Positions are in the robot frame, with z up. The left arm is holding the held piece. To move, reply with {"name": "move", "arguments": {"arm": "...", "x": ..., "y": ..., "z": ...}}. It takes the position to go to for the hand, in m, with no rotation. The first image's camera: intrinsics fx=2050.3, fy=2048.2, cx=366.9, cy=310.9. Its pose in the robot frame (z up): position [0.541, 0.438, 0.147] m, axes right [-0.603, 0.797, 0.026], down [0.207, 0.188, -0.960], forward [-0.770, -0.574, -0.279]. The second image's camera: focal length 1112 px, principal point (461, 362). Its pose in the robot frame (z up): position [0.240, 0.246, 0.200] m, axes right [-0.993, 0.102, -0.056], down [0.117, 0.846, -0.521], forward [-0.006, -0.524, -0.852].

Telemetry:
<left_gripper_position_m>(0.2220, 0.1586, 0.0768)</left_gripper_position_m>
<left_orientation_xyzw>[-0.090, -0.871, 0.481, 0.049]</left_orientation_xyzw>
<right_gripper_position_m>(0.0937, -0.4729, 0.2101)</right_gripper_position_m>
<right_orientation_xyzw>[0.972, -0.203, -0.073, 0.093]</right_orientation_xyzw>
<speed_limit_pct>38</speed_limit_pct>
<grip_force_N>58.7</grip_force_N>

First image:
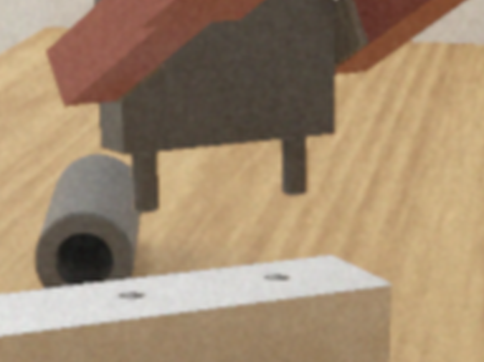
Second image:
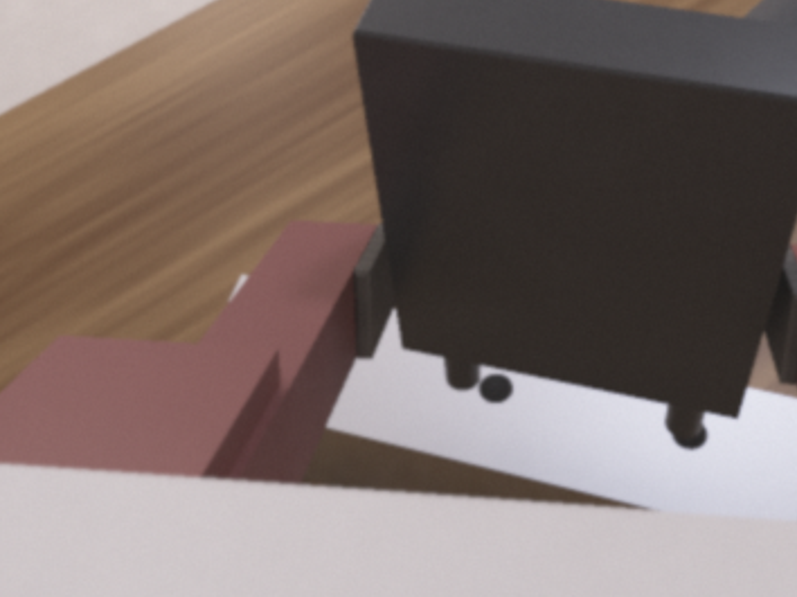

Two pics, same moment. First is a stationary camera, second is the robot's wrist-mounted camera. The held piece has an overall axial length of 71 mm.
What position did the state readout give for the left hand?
(0.2220, 0.1586, 0.0768)
